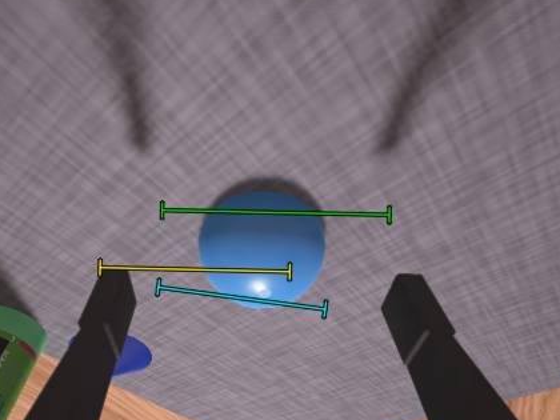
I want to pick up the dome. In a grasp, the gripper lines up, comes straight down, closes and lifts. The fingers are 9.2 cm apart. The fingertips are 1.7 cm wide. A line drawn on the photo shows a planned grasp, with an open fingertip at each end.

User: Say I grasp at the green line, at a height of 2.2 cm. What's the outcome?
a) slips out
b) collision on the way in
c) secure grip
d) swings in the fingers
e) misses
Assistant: e
